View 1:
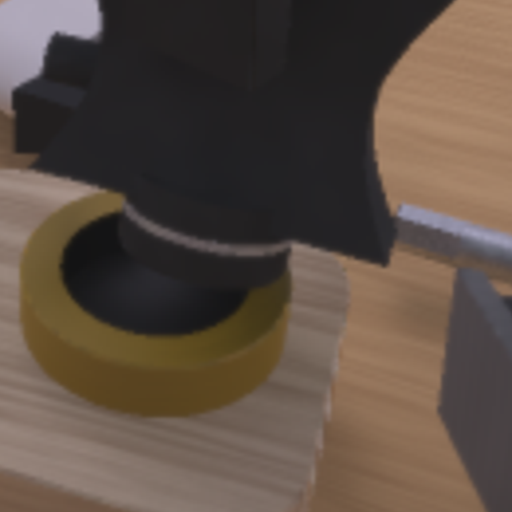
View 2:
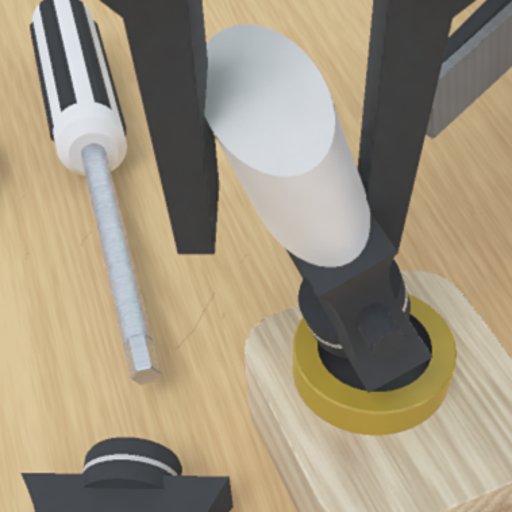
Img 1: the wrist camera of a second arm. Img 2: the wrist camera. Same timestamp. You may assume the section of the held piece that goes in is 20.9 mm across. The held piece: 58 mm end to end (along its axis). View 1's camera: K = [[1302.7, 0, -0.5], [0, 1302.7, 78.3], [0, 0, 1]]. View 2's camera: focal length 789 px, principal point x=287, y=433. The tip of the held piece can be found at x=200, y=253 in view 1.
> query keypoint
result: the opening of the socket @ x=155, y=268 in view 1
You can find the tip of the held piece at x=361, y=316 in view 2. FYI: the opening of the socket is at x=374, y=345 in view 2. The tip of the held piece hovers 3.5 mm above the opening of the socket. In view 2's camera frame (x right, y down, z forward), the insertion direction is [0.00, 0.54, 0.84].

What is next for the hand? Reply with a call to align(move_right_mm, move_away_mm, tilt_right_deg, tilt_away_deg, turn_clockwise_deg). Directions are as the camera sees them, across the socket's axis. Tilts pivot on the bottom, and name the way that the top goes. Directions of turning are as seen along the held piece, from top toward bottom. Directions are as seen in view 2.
align(3.4, -4.2, 18, 9, 0)
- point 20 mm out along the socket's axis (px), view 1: x=164, y=138
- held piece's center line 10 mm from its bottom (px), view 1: x=216, y=177
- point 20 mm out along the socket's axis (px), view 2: x=384, y=276
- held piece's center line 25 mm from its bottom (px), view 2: x=326, y=239
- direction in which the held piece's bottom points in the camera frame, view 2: [0.33, 0.43, 0.84]
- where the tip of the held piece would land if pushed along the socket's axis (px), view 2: x=360, y=328
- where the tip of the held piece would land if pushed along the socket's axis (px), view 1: x=198, y=275
